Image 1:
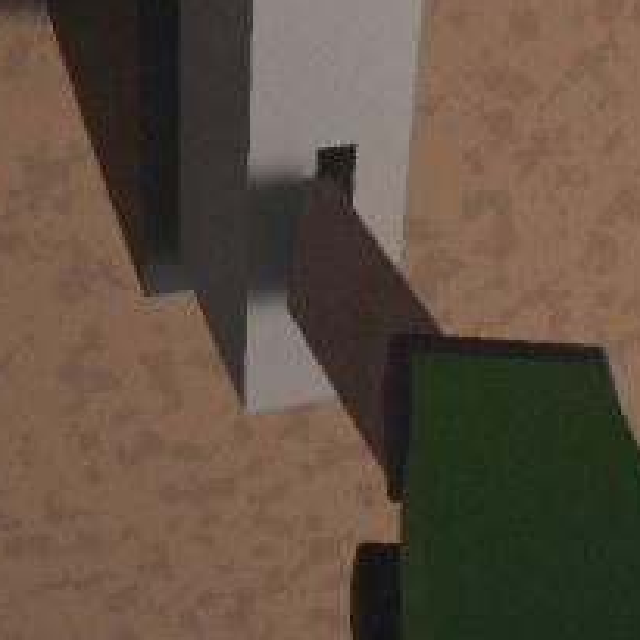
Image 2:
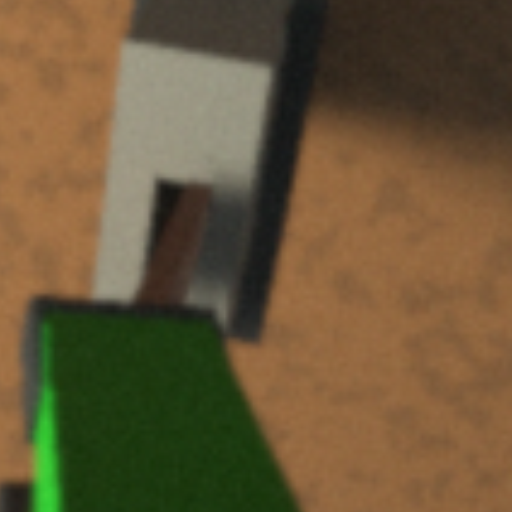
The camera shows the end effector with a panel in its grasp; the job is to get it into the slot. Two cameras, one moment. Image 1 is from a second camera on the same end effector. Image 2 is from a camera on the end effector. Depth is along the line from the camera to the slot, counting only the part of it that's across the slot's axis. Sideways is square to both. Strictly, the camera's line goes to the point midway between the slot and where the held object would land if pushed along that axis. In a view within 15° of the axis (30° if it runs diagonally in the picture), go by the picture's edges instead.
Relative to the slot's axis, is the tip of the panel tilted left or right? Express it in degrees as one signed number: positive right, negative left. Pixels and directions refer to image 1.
-2

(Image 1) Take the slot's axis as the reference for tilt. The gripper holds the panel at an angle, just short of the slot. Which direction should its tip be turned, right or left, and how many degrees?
Right, 2 degrees

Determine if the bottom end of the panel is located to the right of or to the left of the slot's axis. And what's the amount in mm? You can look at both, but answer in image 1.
left, 4 mm

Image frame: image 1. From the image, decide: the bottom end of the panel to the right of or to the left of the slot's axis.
left

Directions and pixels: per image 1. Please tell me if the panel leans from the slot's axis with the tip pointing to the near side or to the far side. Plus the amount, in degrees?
near side, 1°

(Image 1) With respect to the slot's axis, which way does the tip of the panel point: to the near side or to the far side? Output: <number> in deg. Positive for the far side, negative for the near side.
-1

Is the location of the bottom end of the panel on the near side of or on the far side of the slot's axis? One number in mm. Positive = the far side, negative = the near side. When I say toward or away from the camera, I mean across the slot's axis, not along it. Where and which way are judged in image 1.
0
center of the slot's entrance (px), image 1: (332, 217)
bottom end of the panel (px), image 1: (307, 243)
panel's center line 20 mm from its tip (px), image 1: (372, 344)
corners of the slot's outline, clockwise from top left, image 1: (317, 148), (356, 143), (347, 281), (310, 287)
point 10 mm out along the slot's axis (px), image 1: (361, 264)
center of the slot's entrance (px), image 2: (163, 241)
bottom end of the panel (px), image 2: (188, 239)
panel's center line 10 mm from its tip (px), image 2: (172, 276)
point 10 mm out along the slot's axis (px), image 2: (149, 278)
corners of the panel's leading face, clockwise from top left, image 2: (189, 178), (215, 185), (187, 296), (163, 289)
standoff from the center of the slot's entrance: 2 mm
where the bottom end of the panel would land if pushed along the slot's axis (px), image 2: (190, 233)
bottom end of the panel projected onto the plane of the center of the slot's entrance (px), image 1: (303, 236)

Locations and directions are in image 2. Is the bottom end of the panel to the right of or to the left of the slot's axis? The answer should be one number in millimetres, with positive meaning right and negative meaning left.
3

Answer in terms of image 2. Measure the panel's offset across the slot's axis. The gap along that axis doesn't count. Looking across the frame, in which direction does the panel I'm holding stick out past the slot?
To the right.
